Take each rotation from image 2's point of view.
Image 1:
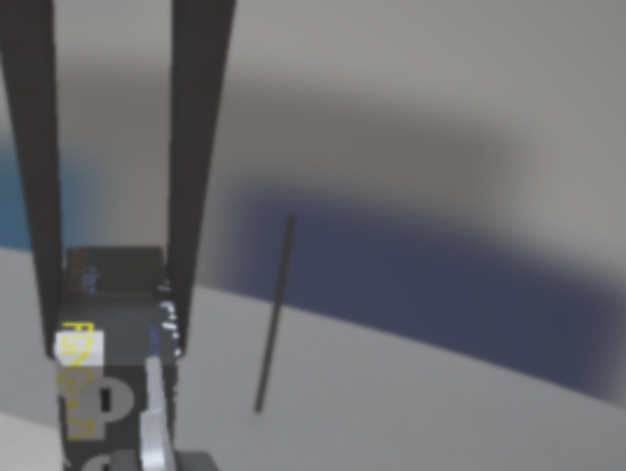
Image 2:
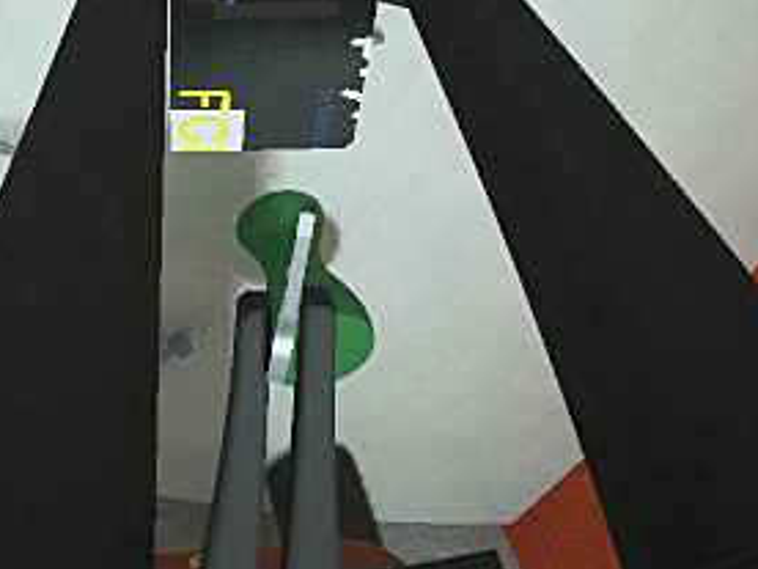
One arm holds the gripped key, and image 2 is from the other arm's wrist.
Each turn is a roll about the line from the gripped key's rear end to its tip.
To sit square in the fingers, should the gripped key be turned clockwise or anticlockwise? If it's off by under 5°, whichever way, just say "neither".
anticlockwise
